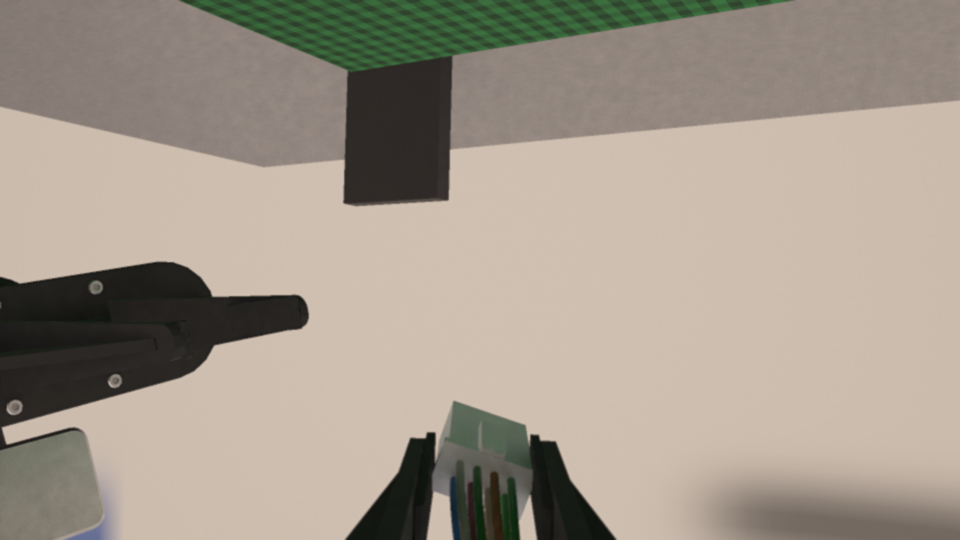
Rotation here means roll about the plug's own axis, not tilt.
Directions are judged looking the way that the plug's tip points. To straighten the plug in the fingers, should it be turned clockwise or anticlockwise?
anticlockwise
